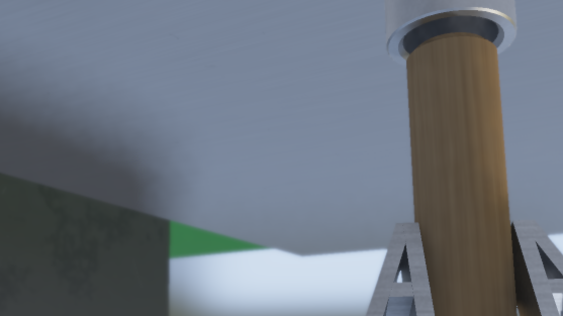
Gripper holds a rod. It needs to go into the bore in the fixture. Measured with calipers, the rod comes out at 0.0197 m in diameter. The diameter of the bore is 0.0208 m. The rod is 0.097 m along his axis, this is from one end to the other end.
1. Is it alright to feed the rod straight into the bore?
Yes. It's lined up and straight, so slide it straight in.

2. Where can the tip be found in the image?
[450, 50]

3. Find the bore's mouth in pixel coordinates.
[450, 43]

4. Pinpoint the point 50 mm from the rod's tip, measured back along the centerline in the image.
[464, 272]

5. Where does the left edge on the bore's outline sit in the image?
[403, 50]

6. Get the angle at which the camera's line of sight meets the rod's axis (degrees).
64.0°

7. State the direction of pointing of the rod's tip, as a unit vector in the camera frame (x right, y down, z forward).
[-0.03, -0.99, 0.15]

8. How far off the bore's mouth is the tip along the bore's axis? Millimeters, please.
1.4 mm

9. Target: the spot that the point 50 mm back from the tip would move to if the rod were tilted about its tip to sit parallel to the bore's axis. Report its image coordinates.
[463, 272]

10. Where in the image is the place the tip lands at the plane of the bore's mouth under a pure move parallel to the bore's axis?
[450, 44]
